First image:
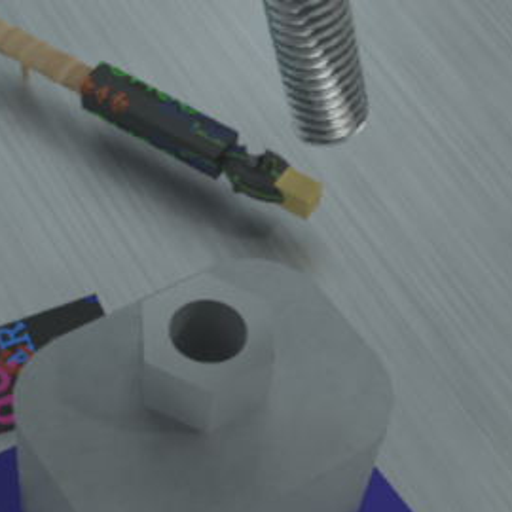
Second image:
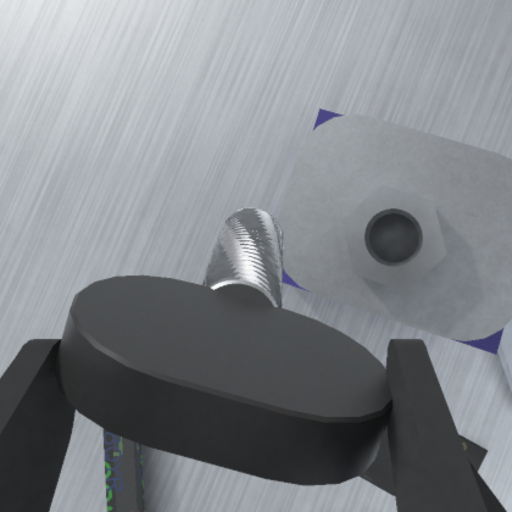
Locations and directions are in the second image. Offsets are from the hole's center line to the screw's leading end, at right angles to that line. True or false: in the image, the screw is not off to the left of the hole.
False

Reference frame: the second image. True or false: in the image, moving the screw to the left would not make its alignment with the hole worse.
False

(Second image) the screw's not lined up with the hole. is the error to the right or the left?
to the left

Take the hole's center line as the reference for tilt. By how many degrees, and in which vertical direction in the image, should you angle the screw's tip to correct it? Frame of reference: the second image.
16° down

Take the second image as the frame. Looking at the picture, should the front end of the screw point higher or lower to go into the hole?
lower

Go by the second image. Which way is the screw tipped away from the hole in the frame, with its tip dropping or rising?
rising

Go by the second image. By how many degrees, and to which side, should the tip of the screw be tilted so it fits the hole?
8° to the right

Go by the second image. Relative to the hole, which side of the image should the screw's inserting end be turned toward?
Right
